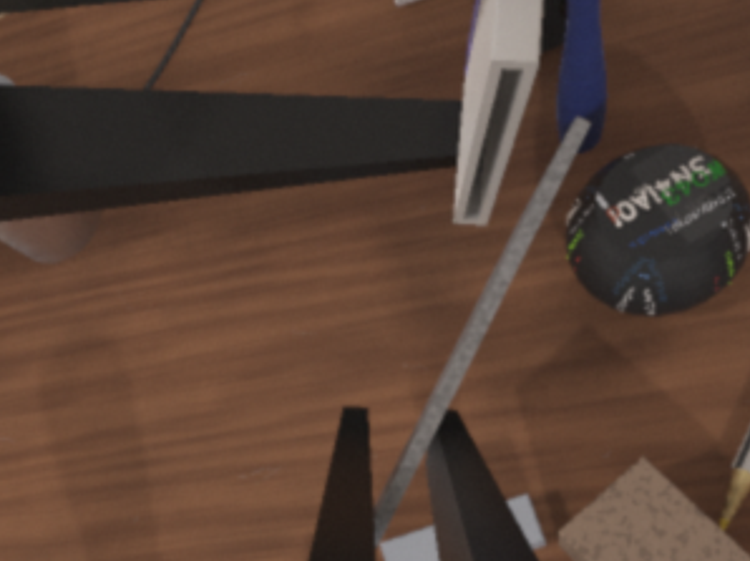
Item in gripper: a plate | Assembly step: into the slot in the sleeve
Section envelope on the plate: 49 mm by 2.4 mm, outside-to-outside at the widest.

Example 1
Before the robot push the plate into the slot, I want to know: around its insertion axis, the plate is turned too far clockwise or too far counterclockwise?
Too far clockwise
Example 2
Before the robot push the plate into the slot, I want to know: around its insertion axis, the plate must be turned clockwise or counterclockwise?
Counterclockwise
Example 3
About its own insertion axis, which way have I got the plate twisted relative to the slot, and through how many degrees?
Clockwise, through 1.8 degrees.
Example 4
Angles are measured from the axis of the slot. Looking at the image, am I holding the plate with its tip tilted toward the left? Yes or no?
No
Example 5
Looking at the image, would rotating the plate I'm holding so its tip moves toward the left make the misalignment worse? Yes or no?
No
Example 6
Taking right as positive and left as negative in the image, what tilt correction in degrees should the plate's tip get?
-22.3°
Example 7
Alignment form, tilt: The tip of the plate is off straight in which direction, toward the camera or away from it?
The tip is off straight by 4.4° toward the camera.
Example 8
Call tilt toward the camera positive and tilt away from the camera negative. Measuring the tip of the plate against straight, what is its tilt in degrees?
+4.4°
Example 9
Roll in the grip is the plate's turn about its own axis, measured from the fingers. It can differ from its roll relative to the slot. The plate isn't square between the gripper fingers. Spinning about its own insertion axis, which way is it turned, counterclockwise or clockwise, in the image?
counterclockwise
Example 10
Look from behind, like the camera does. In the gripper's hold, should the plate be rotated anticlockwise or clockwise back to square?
It should be rotated clockwise by 2.3 degrees.
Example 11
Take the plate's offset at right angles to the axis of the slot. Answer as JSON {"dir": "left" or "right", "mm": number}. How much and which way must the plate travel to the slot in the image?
{"dir": "left", "mm": 11.1}
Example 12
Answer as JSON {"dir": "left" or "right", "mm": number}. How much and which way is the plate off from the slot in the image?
{"dir": "right", "mm": 11.1}
